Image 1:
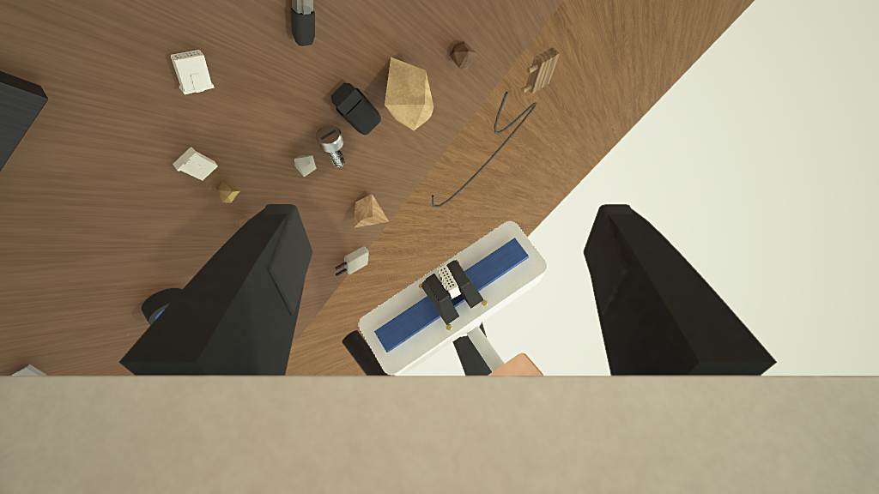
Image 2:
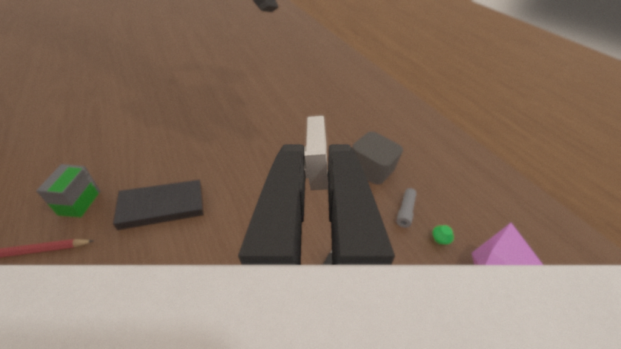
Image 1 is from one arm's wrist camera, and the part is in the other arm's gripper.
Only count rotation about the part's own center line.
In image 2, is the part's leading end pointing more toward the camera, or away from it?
Away
